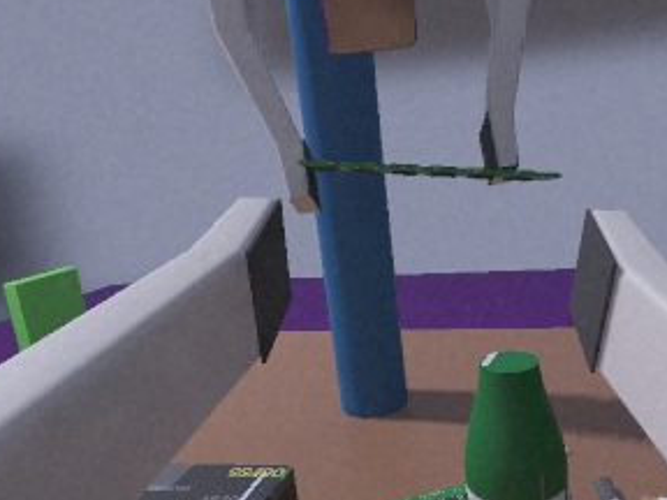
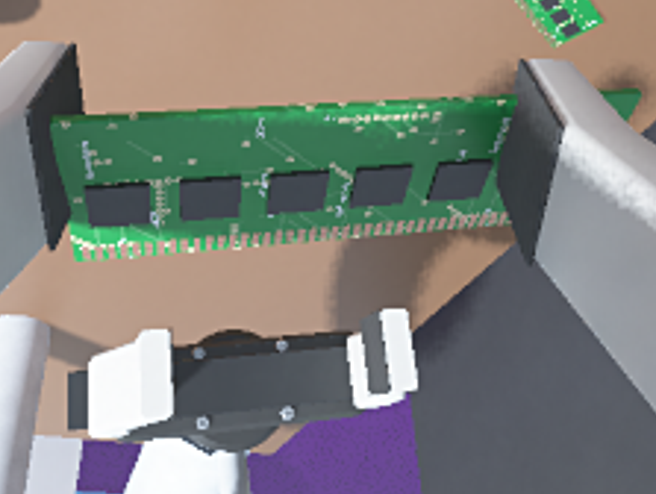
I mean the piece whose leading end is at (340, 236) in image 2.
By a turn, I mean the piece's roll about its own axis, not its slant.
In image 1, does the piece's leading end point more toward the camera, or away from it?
toward

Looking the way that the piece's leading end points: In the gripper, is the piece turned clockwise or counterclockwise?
counterclockwise

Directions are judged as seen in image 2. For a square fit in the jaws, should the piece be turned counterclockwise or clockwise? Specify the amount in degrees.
clockwise, 11 deg

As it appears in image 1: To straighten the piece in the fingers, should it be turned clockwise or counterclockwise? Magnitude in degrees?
counterclockwise, 11 deg

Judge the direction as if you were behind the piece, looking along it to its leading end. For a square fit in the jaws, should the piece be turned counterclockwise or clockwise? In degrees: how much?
clockwise, 11 deg

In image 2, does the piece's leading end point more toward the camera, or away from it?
away
